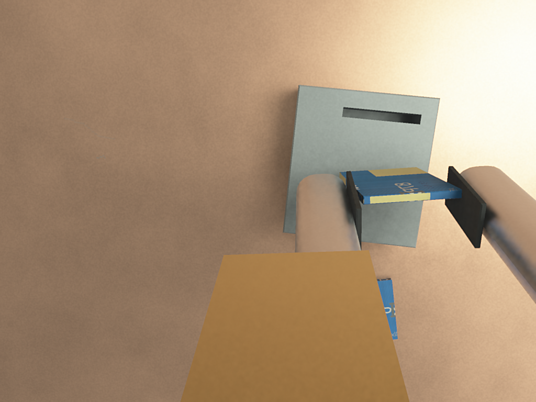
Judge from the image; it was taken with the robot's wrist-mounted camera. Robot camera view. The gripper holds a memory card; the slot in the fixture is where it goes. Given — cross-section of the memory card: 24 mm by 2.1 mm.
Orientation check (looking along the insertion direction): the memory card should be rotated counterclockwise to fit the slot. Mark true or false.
False
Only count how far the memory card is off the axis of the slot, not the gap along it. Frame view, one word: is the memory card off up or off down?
down
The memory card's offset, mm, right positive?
-1.8 mm
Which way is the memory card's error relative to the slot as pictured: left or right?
Left
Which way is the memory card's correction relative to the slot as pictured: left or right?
Right
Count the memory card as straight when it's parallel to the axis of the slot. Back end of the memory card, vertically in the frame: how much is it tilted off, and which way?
4°, down
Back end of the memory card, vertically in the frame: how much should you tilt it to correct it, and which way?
4°, up
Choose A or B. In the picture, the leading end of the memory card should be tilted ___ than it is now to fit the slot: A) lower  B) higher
A
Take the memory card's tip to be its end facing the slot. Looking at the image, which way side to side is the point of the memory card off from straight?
Left
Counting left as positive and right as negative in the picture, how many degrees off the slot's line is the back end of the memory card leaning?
-6°
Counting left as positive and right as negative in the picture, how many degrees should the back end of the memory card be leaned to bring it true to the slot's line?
6°
